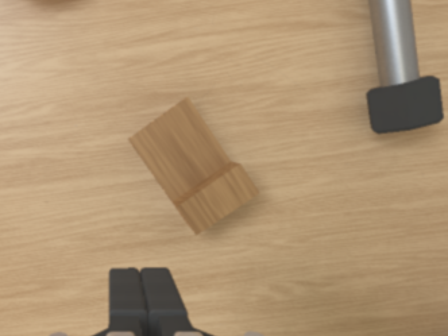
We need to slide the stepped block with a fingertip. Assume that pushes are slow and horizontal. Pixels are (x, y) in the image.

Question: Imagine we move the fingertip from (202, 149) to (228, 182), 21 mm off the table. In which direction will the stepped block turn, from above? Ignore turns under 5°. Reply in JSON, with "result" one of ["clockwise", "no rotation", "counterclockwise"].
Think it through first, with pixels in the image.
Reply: In the image, it goes mostly down.
The center of mass is at (196, 174).
The push's line passes right of the center of mass.
Pushing down, right of the center of mass, turns it clockwise.
Answer: {"result": "clockwise"}
